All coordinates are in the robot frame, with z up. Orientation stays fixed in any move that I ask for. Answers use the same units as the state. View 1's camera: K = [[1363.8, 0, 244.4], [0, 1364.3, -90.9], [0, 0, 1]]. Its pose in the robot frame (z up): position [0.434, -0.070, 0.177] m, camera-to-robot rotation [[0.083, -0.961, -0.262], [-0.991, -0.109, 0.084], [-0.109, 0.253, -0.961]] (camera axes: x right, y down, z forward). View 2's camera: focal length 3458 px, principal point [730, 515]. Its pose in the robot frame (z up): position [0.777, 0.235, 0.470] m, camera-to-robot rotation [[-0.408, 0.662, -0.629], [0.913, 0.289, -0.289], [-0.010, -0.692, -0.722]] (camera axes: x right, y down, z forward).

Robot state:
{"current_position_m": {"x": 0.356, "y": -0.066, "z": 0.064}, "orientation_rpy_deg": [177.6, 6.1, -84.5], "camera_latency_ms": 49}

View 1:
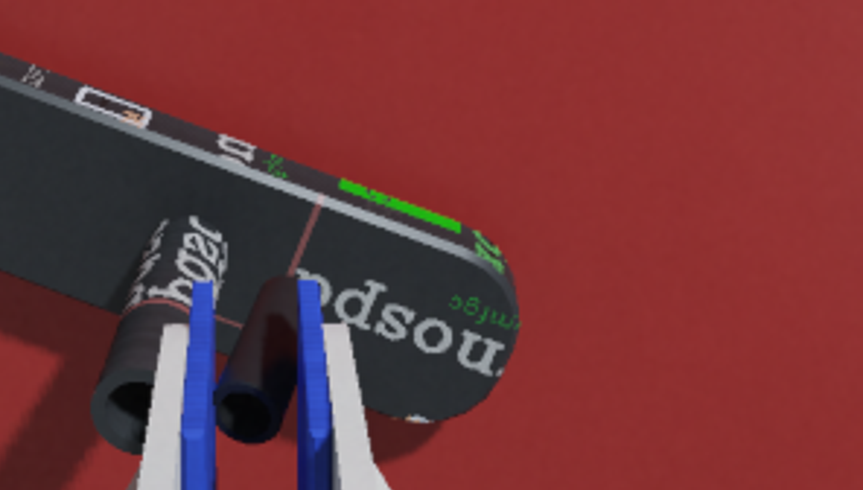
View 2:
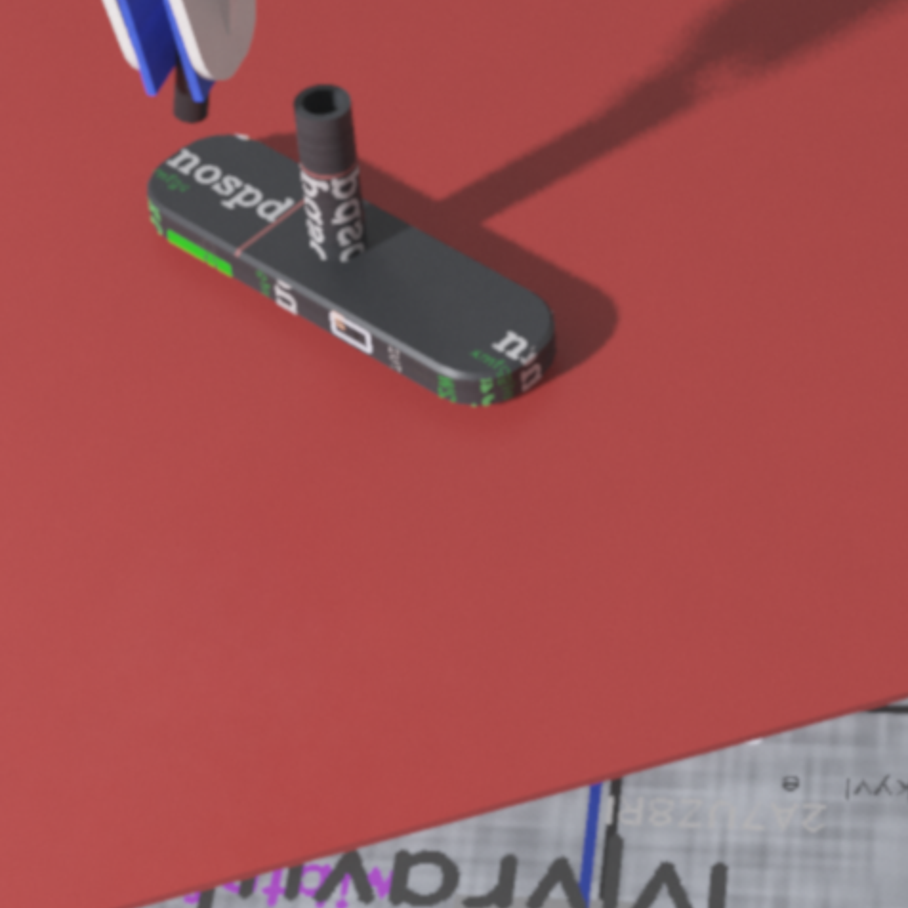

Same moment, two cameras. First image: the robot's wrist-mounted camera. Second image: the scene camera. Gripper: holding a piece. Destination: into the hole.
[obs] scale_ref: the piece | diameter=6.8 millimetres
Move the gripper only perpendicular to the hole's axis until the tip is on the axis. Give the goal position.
{"x": 0.335, "y": -0.050, "z": 0.064}

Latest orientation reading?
[177.6, 6.1, -84.5]
